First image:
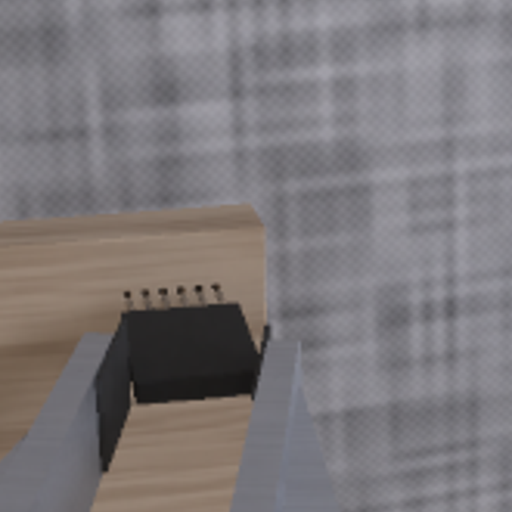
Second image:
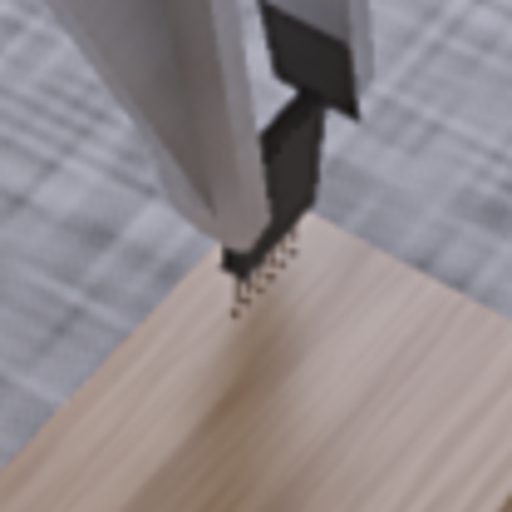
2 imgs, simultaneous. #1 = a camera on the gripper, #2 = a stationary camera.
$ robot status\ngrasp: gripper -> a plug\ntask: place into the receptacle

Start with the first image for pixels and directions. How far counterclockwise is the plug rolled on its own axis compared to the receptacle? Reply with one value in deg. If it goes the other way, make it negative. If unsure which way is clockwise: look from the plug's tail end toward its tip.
0
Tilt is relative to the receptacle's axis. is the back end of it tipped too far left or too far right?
left
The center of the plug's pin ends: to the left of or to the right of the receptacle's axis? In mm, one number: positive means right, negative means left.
0.0
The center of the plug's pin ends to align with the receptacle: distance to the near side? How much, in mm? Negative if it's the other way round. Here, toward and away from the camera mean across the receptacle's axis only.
0.0
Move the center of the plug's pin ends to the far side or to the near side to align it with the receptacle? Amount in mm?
0.0 mm
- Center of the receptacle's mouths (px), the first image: (171, 291)
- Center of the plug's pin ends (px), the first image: (174, 297)
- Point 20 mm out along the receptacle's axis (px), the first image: (195, 350)
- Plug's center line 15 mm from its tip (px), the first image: (188, 345)
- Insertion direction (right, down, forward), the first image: [-0.26, -0.16, 0.95]
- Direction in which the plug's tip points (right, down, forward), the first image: [-0.23, -0.20, 0.95]
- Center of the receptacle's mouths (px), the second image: (264, 282)
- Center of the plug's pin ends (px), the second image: (265, 270)
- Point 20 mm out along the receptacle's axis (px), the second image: (272, 172)
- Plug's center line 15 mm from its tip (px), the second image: (272, 193)
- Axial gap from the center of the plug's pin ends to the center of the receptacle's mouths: 2.2 mm
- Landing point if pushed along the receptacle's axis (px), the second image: (264, 282)
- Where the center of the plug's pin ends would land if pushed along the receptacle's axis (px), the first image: (171, 291)
